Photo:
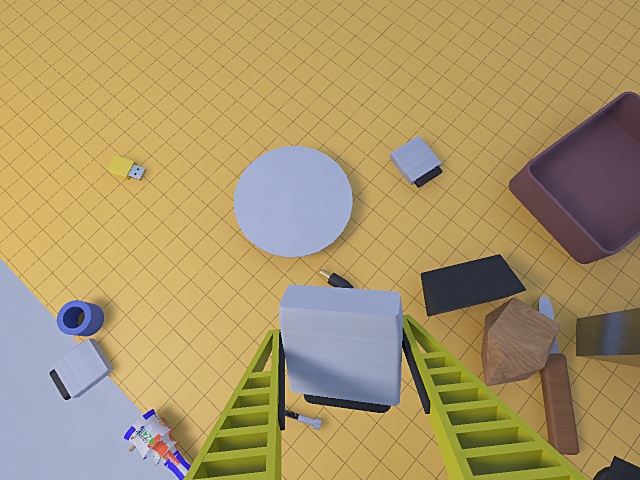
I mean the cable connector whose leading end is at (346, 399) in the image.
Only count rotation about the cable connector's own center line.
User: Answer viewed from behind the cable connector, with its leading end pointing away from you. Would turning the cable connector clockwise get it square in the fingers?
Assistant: No

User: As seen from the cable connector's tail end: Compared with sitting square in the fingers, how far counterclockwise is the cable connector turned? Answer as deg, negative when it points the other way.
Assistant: -17

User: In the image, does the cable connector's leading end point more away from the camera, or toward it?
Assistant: Away
